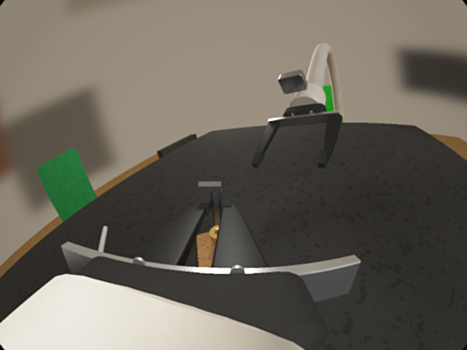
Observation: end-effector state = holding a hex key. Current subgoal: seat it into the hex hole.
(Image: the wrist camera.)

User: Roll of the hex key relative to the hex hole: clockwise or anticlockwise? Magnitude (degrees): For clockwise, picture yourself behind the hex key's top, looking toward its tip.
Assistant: Unclear from this view: probably between 32 deg clockwise and 7 deg anticlockwise. A closer look or another angle would help.
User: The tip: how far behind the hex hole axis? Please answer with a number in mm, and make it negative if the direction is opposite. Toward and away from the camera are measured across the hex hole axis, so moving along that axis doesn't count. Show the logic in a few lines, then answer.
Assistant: Tip at (218, 223), hex hole at (218, 231)
Gap along the axis ≈ 11.7 mm
Pushed straight in, it lands at (220, 231)
Its miss has a component of 1.1 px toward the viewer
Scale that way ≈ 0.62 px/mm
Offset = 1.1 / 0.62 = 1.8 mm
=> -1.8
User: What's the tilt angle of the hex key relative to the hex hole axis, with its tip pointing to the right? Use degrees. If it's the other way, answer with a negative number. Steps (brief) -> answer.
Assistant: Tip at (218, 223)
30 mm back along its center line: (216, 198)
If it were straight, that would be at (210, 199)
The difference has a component of 6.1 px to the right
At about 1.08 px/mm, that's 6.1 / 1.08 = 5.6 mm
Its top leans asin(5.6 / 30) = 11° that way, so its tip points to the left
=> -11
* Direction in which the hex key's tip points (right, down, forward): [0.01, 0.92, 0.40]
